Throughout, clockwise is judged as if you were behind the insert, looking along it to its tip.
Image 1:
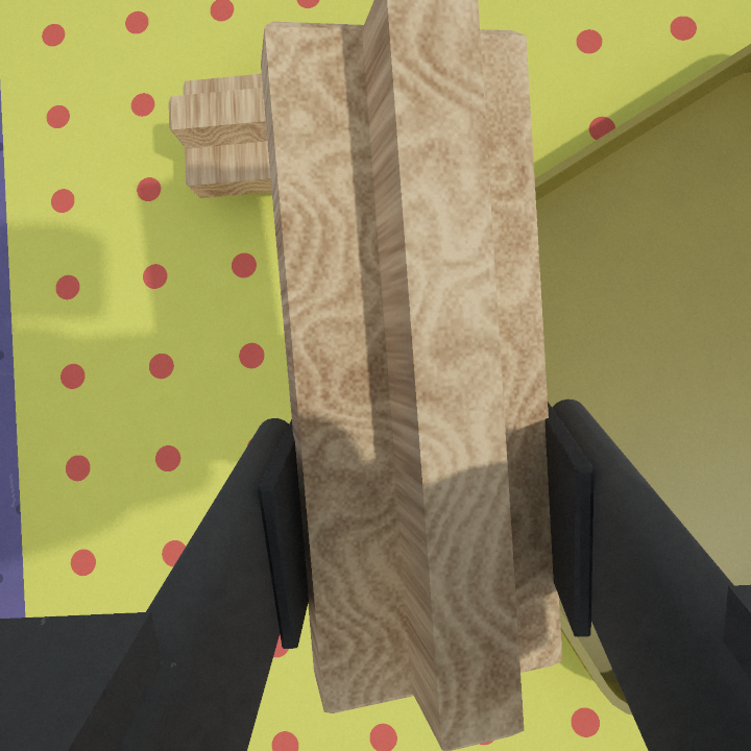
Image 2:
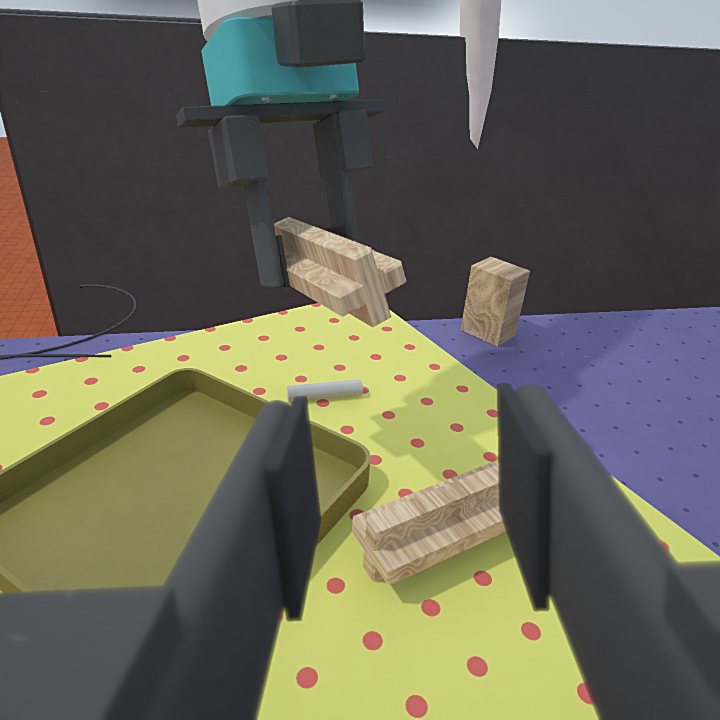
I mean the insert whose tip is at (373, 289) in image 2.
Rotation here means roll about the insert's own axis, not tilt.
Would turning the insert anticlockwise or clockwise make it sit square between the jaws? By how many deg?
Anticlockwise, 16.6 degrees
